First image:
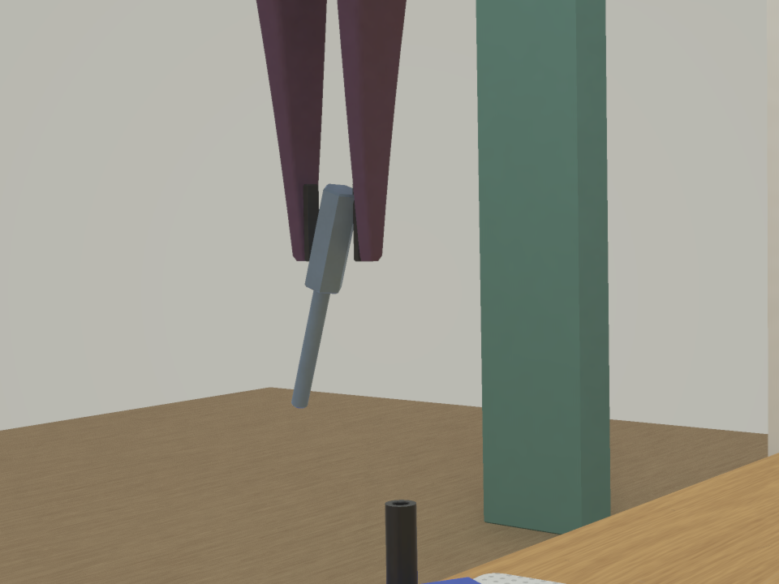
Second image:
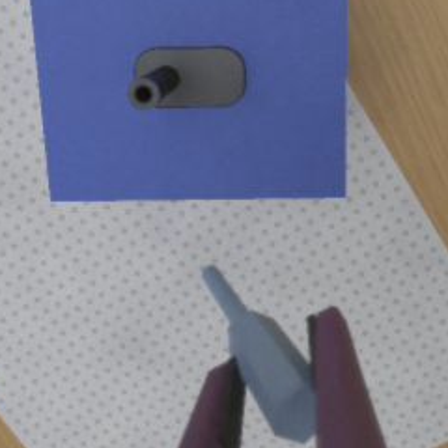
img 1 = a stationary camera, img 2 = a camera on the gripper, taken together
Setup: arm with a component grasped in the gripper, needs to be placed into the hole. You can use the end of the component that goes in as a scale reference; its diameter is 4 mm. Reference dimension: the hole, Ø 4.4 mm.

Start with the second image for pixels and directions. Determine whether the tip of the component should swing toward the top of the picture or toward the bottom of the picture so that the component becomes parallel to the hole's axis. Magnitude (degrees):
5 deg up
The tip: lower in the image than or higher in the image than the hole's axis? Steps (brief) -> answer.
Tip at (210, 273), hole at (143, 94)
Gap along the axis ≈ 31.4 mm
Pushed straight in, it lands at (223, 221)
Its miss has a component of 126.4 px toward the bottom of the picture
Scale that way ≈ 3.63 px/mm
Offset = 126.4 / 3.63 = 34.8 mm
So: lower
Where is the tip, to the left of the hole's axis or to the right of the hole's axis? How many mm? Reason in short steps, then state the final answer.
Tip at (210, 273), hole at (143, 94)
Gap along the axis ≈ 31.4 mm
Pushed straight in, it lands at (223, 221)
Its miss has a component of 76.6 px to the right
Scale that way ≈ 3.74 px/mm
Offset = 76.6 / 3.74 = 20.5 mm
So: 20.5 mm right
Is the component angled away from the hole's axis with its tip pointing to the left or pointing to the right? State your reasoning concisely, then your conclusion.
Tip at (210, 273)
50 mm back along its center line: (290, 394)
If it were straight, that would be at (165, 439)
The difference has a component of 123.4 px to the right
At about 7.25 px/mm, that's 123.4 / 7.25 = 17.0 mm
Its back end leans asin(17.0 / 50) = 20° that way, so its tip points to the left
So: left
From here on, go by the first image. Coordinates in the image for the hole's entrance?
(400, 503)
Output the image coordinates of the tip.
(299, 405)
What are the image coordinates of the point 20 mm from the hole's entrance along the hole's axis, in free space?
(399, 428)
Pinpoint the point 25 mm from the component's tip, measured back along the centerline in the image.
(318, 310)
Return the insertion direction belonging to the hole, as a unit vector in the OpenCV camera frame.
[0.02, 1.00, 0.06]
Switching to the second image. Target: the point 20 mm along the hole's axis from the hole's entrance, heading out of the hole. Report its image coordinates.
(122, 107)
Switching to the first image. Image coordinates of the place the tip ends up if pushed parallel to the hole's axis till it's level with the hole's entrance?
(302, 534)
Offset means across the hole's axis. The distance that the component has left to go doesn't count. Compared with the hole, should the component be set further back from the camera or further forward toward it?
Further back
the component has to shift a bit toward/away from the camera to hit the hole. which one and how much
away, 31.6 mm
